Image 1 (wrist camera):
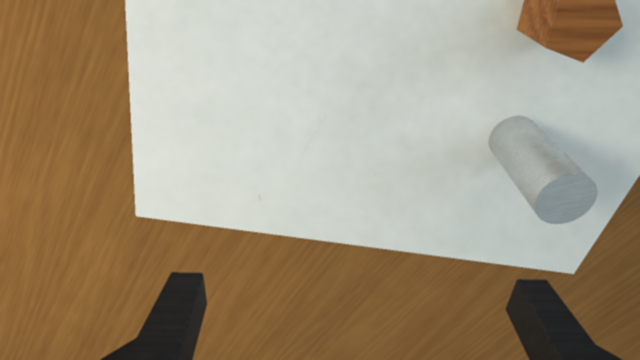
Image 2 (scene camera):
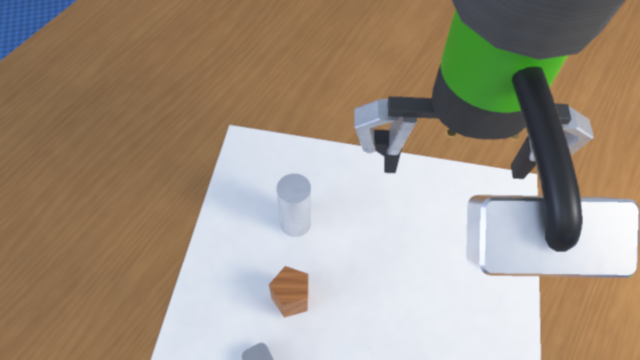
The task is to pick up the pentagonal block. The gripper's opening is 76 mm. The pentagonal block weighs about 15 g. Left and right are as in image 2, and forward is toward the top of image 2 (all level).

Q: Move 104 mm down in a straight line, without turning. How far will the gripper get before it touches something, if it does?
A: All the way
